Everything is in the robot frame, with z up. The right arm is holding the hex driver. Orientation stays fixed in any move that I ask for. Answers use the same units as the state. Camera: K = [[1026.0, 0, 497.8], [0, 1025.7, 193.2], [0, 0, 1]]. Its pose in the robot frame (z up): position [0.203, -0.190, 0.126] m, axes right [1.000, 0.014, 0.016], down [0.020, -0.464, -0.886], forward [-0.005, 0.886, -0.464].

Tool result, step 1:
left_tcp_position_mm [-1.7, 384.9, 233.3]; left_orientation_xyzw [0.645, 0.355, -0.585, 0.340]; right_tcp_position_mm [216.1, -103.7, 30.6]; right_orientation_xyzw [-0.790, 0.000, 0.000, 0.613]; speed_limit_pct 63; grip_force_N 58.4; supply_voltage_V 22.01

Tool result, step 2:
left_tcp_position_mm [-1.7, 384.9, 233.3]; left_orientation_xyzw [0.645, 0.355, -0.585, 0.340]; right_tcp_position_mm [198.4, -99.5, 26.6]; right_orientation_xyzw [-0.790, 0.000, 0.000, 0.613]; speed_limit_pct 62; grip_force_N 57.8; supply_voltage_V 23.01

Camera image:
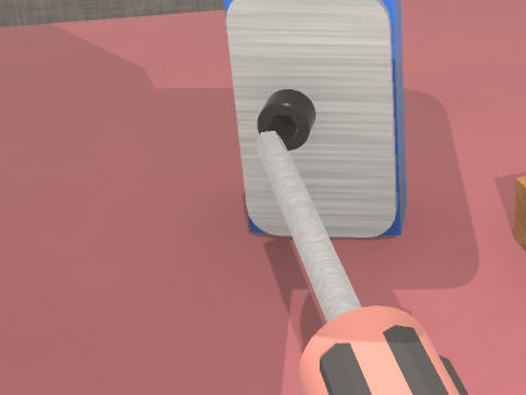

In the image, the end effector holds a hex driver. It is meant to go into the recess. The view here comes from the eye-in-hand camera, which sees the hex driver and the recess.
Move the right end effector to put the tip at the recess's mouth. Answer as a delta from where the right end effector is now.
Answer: [3.2, 1.1, 2.9]

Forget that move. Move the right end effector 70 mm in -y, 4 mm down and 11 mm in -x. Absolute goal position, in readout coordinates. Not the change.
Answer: [187.4, -169.5, 22.6]
